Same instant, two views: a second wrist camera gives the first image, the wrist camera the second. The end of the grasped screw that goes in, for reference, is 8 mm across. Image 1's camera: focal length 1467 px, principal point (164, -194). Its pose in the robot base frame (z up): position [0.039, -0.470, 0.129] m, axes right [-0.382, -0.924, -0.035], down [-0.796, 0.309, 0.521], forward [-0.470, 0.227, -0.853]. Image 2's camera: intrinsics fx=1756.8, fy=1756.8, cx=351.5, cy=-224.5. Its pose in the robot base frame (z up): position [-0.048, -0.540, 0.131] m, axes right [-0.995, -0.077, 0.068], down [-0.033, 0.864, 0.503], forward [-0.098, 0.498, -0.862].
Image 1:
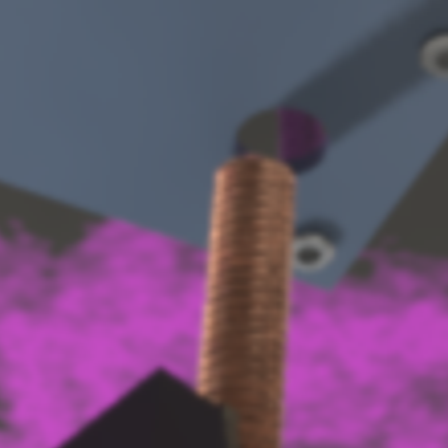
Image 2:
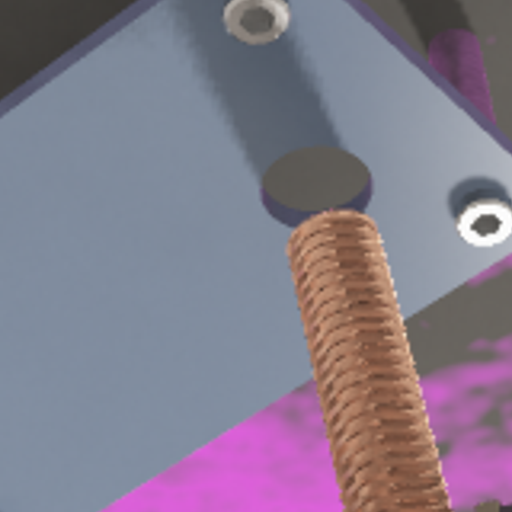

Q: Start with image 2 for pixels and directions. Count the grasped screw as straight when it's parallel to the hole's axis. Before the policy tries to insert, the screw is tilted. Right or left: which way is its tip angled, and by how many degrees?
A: Left, 8 degrees
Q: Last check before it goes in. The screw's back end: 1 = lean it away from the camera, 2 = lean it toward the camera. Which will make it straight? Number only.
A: 2
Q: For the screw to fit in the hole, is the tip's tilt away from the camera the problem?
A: No
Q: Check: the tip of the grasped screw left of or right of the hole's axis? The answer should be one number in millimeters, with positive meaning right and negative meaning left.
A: 0.9
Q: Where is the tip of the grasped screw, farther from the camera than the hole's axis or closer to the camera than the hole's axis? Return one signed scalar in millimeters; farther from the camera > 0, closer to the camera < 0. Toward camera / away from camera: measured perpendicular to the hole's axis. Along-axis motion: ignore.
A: 3.4
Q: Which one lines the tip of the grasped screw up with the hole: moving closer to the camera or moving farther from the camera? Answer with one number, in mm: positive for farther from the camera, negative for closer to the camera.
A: -3.4
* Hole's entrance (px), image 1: (281, 142)
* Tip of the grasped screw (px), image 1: (256, 176)
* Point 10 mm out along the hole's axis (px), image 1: (285, 219)
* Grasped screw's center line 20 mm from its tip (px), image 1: (242, 368)
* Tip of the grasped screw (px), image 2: (331, 237)
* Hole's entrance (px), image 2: (316, 189)
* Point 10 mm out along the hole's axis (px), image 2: (323, 279)
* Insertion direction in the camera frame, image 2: [-0.07, -0.50, 0.86]
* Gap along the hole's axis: 2.2 mm
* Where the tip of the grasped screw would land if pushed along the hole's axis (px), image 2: (330, 218)
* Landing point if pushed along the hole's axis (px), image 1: (255, 160)
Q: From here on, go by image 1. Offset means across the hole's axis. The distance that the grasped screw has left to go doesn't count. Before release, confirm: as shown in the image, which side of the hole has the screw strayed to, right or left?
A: Left
